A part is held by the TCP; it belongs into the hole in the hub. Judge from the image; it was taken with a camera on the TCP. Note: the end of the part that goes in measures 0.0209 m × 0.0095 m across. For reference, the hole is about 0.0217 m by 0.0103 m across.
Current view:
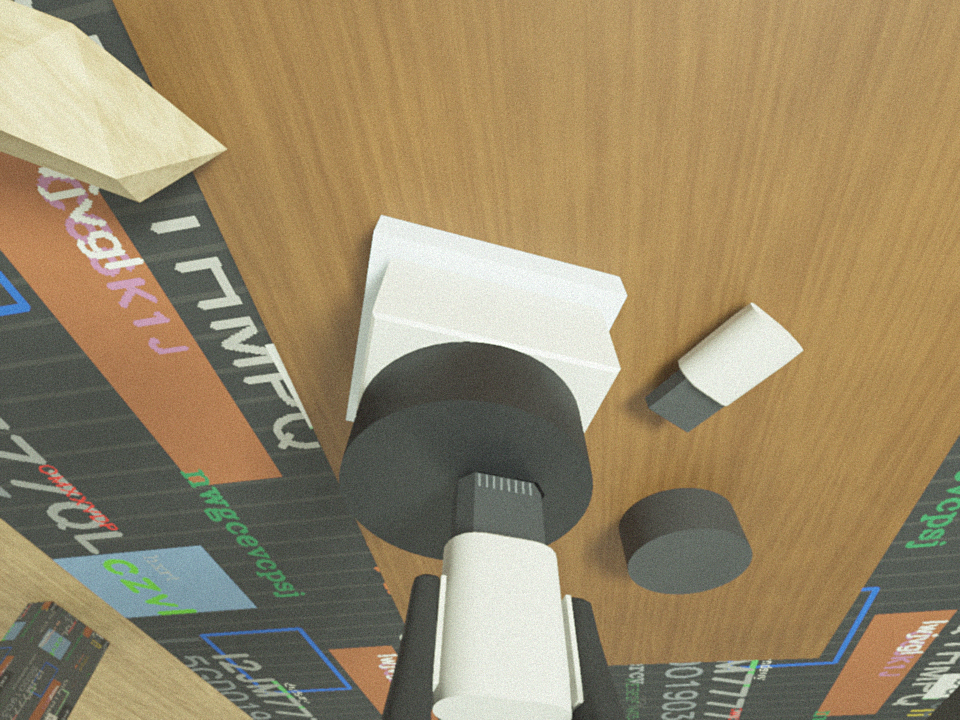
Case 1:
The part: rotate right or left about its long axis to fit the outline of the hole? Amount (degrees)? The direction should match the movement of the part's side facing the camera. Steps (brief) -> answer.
Across its tip, its midline runs from [457, 481] to [539, 496]
Matched to the hole, that would run from [457, 481] to [539, 496]
So it's rolled about 0°
Final answer: 0°

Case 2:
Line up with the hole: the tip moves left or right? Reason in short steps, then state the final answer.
Tip at [499, 489], hole at [502, 489]
Gap along the axis ≈ 2.0 mm
Pushed straight in, it lands at [499, 482]
Its miss has a component of 3.5 px left
Scale that way ≈ 4.0 px/mm
Offset = 3.5 / 4.0 = 0.9 mm
Final answer: Right

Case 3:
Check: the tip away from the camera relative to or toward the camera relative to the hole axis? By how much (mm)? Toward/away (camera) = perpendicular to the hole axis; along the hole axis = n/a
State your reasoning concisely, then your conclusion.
Tip at [499, 489], hole at [502, 489]
Gap along the axis ≈ 2.0 mm
Pushed straight in, it lands at [499, 482]
Its miss has a component of 7.3 px toward the camera
Scale that way ≈ 2.56 px/mm
Offset = 7.3 / 2.56 = 2.9 mm
Final answer: Toward, 2.9 mm

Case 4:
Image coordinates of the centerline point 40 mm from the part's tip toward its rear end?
[501, 666]

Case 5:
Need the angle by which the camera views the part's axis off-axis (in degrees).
52°

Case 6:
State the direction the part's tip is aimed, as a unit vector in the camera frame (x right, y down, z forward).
[0.02, -0.61, 0.79]

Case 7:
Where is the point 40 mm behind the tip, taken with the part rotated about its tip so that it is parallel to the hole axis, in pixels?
[501, 666]
